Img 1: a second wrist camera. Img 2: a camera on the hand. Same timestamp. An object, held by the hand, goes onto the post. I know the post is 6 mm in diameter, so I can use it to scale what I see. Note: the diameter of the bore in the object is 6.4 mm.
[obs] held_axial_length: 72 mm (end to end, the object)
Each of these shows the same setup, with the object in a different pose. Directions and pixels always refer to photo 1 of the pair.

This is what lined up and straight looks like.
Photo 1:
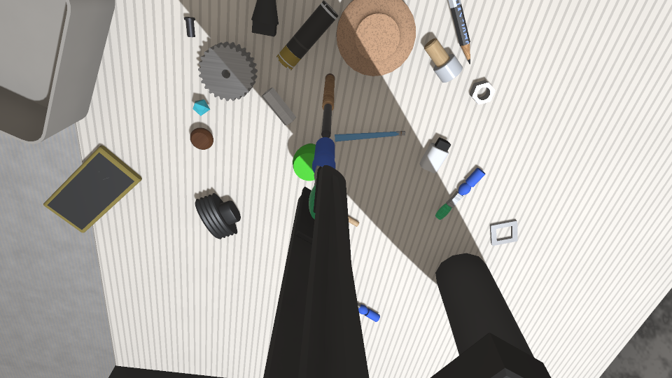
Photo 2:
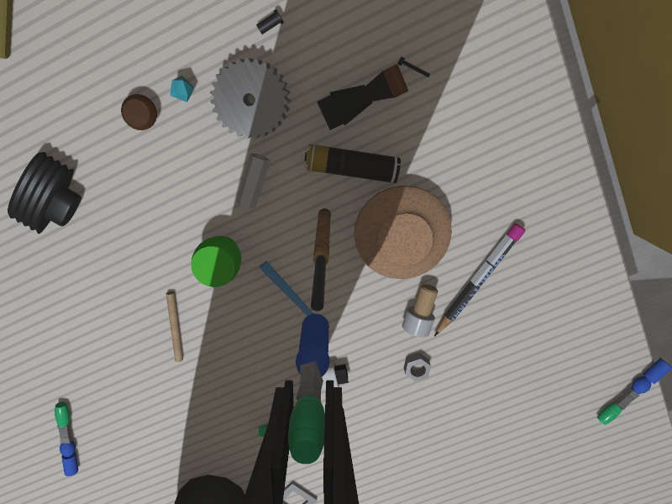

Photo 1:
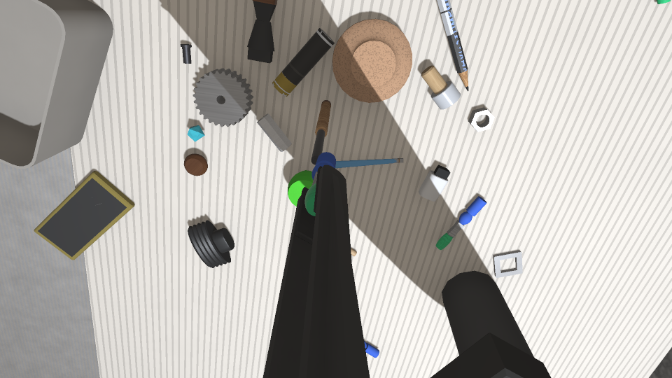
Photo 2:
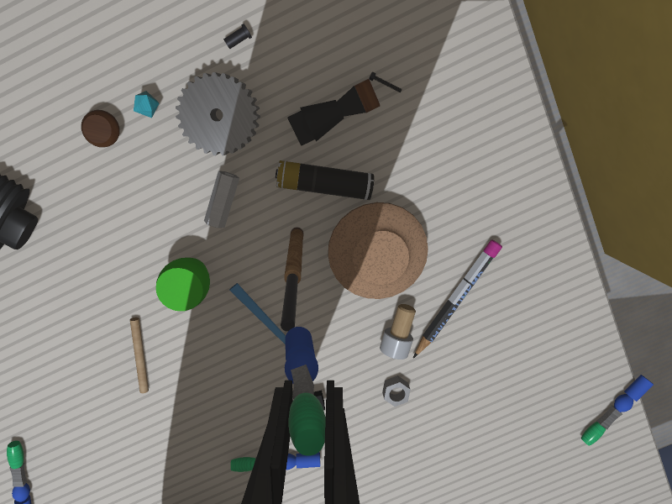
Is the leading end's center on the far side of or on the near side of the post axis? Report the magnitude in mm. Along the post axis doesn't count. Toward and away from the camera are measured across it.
1.8 mm to the near side

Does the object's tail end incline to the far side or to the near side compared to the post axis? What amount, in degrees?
5 deg to the near side

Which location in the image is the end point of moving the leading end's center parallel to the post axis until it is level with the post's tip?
[326, 159]
